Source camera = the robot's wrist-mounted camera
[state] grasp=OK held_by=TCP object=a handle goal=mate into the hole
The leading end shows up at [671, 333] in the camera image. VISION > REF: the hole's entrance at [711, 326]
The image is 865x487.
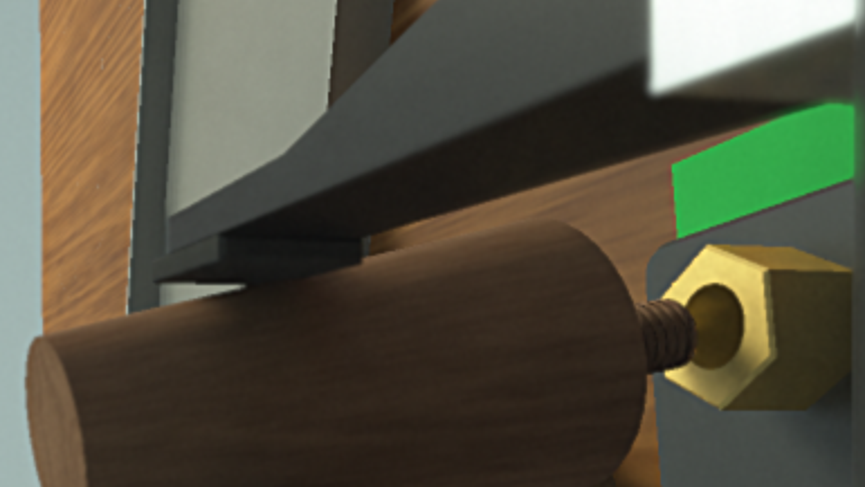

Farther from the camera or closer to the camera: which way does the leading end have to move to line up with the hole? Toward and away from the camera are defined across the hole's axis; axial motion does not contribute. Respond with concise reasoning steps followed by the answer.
Leading end at [671, 333], hole at [711, 326]
Gap along the axis ≈ 2.3 mm
Pushed straight in, it lands at [690, 334]
Its miss has a component of 20.3 px farther from the camera
Scale that way ≈ 6.89 px/mm
Offset = 20.3 / 6.89 = 2.9 mm
So: closer
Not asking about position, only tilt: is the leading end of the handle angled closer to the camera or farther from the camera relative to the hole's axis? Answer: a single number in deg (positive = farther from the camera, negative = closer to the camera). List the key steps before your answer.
If it were straight, the handle would be seen about 51° from end-on
It's seen about 48° from end-on
Its back end leans 51 - 48 = 3° closer to the camera, so its leading end points farther from the camera
So: 3
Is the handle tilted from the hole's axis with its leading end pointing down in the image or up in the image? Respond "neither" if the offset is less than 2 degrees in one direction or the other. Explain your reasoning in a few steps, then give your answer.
Leading end at [671, 333]
50 mm back along its center line: [245, 406]
If it were straight, that would be at [231, 325]
The difference has a component of 79.6 px down in the image
At about 10.07 px/mm, that's 79.6 / 10.07 = 7.9 mm
Its back end leans asin(7.9 / 50) = 9° that way, so its leading end points up in the image
So: up
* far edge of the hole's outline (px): [679, 326]
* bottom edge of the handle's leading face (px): [674, 368]
